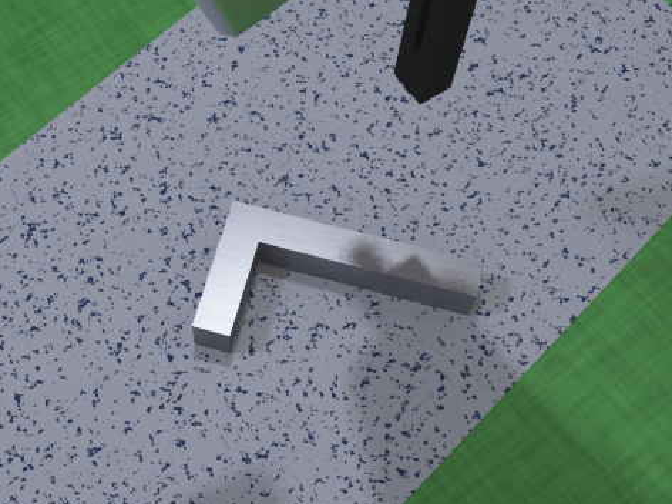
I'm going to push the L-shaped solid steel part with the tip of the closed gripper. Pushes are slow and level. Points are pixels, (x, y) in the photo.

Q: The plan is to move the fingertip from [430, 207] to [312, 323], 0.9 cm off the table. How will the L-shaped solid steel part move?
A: It slides, and turns clockwise by about 50° (seen from above).
